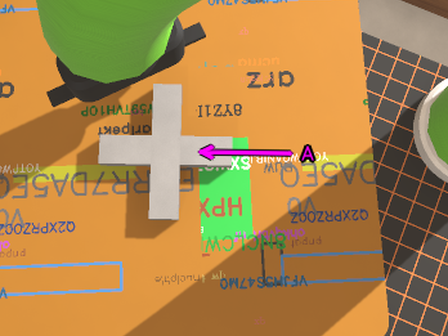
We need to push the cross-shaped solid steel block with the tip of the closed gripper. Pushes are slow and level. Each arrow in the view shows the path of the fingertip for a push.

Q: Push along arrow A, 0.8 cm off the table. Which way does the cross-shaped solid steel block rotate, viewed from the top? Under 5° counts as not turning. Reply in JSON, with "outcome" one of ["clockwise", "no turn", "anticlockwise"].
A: {"outcome": "no turn"}
